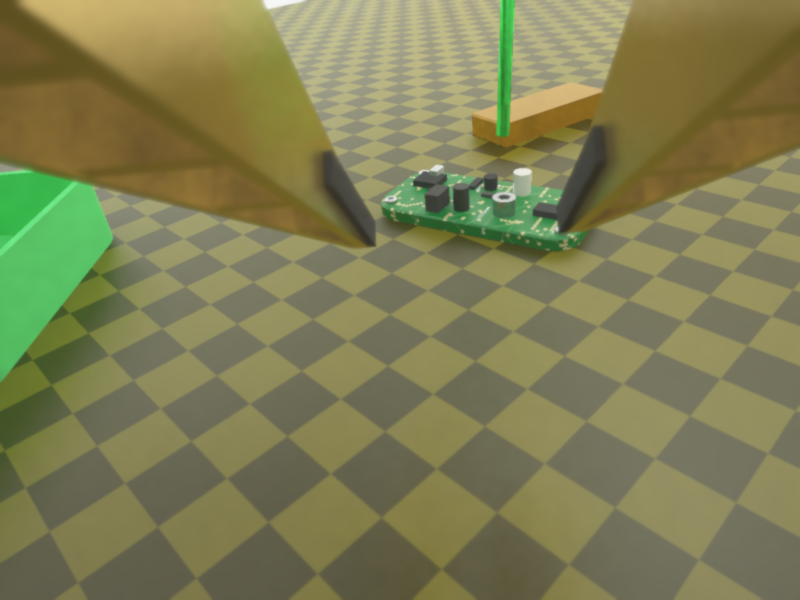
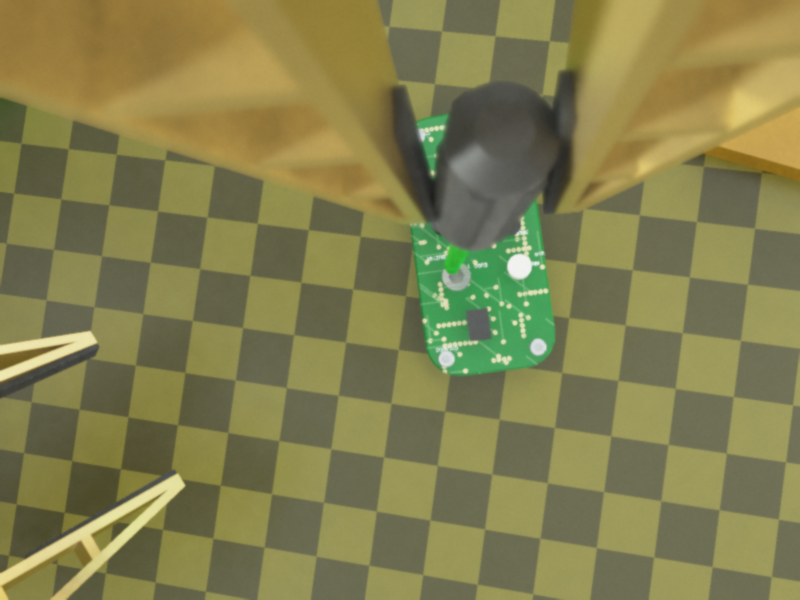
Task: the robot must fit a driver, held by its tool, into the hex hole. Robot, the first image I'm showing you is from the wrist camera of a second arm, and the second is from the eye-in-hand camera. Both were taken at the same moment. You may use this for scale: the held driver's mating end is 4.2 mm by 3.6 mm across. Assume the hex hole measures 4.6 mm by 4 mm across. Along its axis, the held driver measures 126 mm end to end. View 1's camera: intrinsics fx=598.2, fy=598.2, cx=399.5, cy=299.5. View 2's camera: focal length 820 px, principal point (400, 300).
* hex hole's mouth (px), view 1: (504, 197)
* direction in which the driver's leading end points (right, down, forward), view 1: [0.05, 0.87, 0.49]
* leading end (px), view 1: (502, 135)
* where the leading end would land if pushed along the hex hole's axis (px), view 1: (501, 196)
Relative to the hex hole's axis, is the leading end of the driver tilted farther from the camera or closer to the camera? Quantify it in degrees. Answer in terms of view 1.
5.7° closer
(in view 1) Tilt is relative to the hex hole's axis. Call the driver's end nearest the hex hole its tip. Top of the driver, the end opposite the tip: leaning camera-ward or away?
Away
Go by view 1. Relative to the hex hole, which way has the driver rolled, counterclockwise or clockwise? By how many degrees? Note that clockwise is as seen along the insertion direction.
4.1° clockwise
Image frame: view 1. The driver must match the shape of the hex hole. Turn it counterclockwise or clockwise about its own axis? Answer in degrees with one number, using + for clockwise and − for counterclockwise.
-4.1
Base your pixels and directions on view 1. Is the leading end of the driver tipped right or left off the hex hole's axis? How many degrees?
1.3° left
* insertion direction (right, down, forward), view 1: [0.08, 0.82, 0.57]
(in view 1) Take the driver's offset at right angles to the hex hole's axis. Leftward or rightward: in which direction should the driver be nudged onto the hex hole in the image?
Rightward
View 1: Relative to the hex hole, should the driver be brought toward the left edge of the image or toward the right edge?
It should be brought toward the right edge.
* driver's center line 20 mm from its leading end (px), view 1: (505, 70)
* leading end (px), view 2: (451, 267)
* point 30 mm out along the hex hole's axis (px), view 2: (450, 267)
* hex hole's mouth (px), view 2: (456, 276)
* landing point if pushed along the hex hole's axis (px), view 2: (456, 273)
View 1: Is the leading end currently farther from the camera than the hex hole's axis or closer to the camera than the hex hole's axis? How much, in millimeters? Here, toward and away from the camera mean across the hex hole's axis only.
0.3 mm farther
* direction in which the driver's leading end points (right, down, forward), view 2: [0.02, 0.07, 1.00]
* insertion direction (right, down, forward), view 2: [0.12, 0.04, 0.99]
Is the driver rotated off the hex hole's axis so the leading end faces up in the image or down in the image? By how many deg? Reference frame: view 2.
1.6° down
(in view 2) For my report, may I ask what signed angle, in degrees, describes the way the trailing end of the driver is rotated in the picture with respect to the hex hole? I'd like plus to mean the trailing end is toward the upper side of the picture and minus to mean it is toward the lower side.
+1.6°
